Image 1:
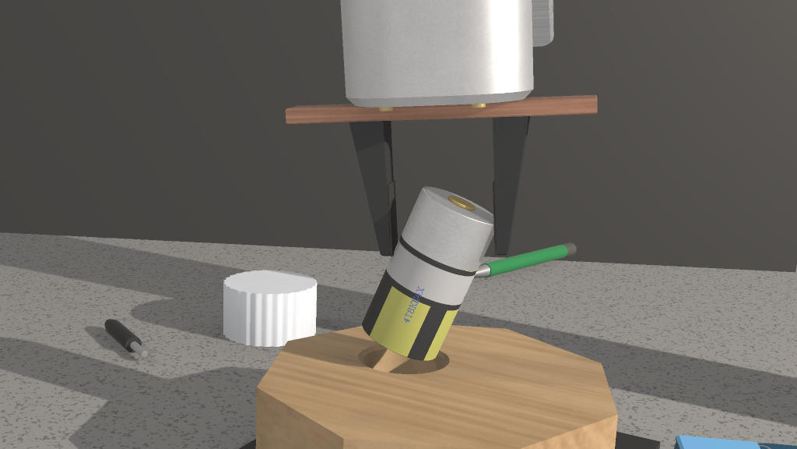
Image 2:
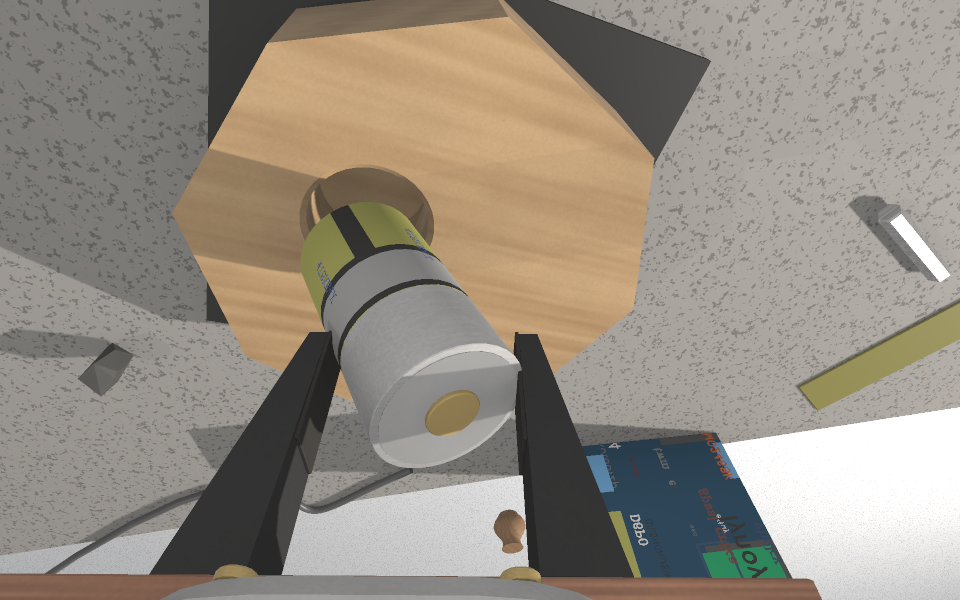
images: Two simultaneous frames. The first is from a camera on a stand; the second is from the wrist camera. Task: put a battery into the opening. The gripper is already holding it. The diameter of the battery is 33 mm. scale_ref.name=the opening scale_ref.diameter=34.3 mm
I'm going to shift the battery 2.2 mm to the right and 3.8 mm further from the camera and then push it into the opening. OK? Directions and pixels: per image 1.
No. Tilt the battery's rear end 21° to the left and 3° further from the camera, pivoting on its leading end. Then make that move, and guide it straight in.
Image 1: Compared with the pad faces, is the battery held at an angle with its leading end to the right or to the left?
left
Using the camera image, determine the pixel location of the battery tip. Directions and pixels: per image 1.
(399, 339)
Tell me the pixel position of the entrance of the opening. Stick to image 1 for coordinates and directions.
(403, 357)
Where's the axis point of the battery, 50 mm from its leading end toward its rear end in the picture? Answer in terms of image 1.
(449, 229)
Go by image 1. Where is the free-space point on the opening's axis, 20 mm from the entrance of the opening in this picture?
(405, 311)
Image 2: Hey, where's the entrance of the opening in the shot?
(368, 226)
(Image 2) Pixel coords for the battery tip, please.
(361, 256)
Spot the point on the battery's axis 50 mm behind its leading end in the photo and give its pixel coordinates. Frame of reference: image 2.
(430, 374)
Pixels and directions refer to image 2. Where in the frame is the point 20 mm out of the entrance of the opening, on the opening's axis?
(362, 266)
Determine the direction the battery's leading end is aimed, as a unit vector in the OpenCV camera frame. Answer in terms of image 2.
[-0.44, -0.57, 0.70]
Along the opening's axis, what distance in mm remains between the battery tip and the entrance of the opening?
9.1 mm
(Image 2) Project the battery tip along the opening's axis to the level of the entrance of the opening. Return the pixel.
(364, 238)
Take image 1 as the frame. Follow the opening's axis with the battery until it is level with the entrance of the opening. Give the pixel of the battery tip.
(398, 360)
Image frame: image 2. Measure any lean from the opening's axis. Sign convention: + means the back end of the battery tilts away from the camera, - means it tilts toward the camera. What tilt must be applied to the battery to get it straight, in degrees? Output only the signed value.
+6
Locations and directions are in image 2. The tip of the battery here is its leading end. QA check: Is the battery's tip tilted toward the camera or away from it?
The tip is tilted 6° away from the camera.
